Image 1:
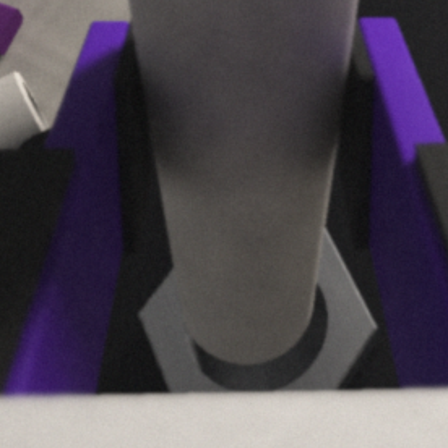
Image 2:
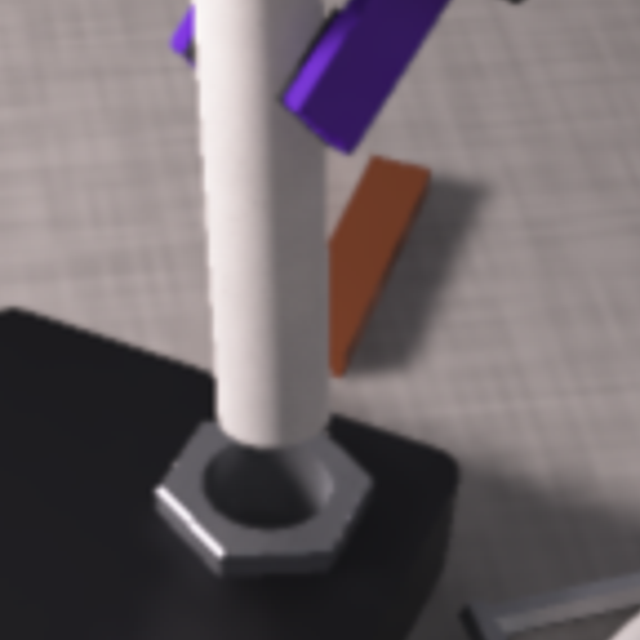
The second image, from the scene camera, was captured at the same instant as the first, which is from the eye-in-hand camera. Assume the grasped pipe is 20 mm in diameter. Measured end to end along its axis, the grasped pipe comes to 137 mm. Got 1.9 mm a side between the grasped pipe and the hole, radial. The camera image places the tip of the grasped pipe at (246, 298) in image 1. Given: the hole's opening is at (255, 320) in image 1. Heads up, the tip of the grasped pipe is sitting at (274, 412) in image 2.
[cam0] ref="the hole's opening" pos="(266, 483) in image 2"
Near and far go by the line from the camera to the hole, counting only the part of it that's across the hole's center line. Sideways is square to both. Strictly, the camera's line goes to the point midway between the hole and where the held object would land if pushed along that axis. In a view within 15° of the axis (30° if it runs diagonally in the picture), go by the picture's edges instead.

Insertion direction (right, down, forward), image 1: [0.12, 0.51, 0.85]
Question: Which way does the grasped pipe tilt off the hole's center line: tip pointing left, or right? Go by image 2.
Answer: Right
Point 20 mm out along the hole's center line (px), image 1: (237, 279)
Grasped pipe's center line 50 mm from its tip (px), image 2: (265, 171)
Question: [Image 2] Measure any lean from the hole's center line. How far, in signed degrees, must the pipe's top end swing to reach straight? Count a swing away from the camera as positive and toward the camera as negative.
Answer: -6°
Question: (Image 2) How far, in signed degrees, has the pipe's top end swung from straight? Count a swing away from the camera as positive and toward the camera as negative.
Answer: +6°
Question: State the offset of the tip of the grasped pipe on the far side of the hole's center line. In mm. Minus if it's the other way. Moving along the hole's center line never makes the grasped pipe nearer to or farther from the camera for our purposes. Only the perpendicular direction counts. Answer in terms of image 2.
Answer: 1.9
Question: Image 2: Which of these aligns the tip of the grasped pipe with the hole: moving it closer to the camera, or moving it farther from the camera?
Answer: Closer
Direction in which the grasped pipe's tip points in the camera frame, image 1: [-0.01, 0.51, 0.86]
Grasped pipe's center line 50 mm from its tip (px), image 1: (245, 158)
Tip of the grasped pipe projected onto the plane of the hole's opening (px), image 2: (269, 476)
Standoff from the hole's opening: 16.3 mm
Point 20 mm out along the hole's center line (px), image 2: (272, 404)
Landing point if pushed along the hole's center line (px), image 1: (260, 330)
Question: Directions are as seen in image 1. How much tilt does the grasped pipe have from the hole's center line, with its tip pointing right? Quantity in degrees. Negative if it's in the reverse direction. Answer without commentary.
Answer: -7
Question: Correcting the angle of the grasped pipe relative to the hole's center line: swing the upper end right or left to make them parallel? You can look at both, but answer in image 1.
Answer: Left
